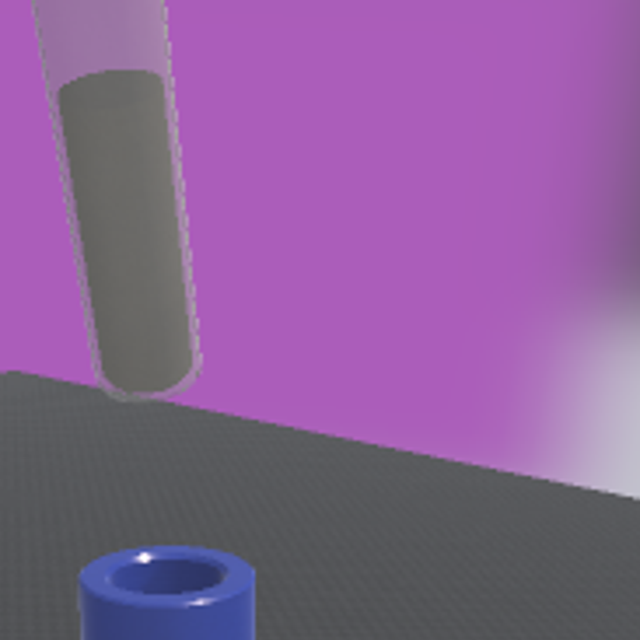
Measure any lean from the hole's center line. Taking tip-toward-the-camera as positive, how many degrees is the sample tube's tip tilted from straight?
-20 degrees

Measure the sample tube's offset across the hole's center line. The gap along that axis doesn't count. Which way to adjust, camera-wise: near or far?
Near.

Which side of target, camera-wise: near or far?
Far.

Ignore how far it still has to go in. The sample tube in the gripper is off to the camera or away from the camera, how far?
Away from the camera, 11.3 mm.

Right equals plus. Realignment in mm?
1.8 mm

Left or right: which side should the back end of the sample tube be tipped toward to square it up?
Right

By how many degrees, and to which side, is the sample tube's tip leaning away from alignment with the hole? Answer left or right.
5 degrees, right

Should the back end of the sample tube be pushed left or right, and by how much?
Right, 5°
